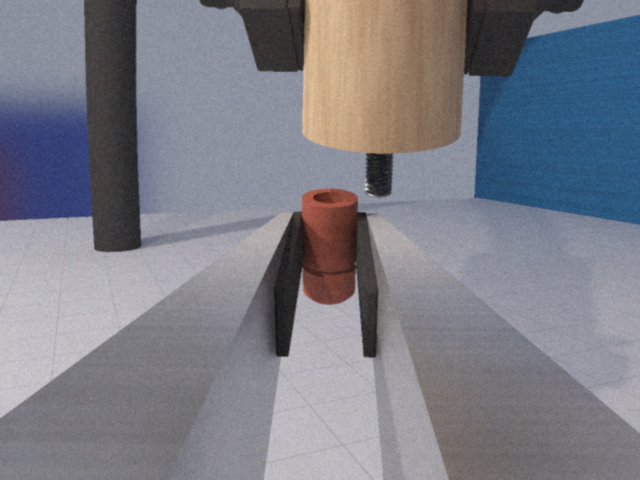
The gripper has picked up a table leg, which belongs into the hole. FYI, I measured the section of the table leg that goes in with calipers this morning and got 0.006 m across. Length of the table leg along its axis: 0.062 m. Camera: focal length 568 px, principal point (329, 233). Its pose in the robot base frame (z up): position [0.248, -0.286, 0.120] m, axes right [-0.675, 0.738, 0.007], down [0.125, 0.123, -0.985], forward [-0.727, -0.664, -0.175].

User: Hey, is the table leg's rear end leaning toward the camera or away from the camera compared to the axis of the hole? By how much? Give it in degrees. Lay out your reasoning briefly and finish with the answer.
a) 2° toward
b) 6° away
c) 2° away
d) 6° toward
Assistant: If it were straight, the table leg would be seen about 71° from end-on
It's seen about 69° from end-on
Its rear end leans 71 - 69 = 2° toward the camera, so its tip points away from the camera
Answer: a
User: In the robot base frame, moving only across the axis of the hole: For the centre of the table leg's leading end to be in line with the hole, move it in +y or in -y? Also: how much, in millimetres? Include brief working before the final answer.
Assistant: Move right ≈ -10.4 mm, along [-0.64, 0.77, -0.01]
Move away from the camera ≈ -1.2 mm, along [-0.75, -0.62, 0.23]
y: -10.4 × 0.77 + -1.2 × -0.62 = -7.3 mm
Answer: -y, 7.3 mm
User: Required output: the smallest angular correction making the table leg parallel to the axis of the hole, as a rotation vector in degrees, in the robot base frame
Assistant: [1, -2, 0]
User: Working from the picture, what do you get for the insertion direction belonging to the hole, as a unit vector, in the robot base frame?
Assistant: [-0.16, -0.15, -0.97]
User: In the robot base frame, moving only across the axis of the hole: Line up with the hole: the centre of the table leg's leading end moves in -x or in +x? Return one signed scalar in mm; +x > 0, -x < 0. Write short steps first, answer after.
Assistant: Move right ≈ -10.4 mm, along [-0.64, 0.77, -0.01]
Move away from the camera ≈ -1.2 mm, along [-0.75, -0.62, 0.23]
x: -10.4 × -0.64 + -1.2 × -0.75 = 7.6 mm
Answer: 7.6
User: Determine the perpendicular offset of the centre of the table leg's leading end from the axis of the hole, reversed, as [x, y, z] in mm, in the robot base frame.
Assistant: [7.6, -7.3, -0.1]
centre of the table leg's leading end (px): (378, 193)
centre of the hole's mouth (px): (329, 197)
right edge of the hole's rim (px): (347, 197)
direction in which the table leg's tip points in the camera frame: [0.00, 0.91, 0.43]
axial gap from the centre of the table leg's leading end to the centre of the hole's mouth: 0.8 mm
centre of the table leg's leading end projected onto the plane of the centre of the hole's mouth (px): (378, 196)
